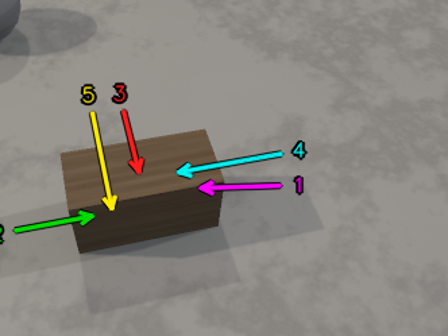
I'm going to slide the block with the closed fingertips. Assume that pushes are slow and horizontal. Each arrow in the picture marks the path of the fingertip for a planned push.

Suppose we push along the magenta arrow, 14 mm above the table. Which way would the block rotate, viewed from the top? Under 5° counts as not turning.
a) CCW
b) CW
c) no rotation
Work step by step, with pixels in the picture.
The push goes from [279, 185] to [201, 188].
In the picture, it goes mostly left.
The center of mass is at [142, 191].
The push's line passes through the center of mass.
Pushing left, through the center of mass, slides it with almost no turn.
Answer: c
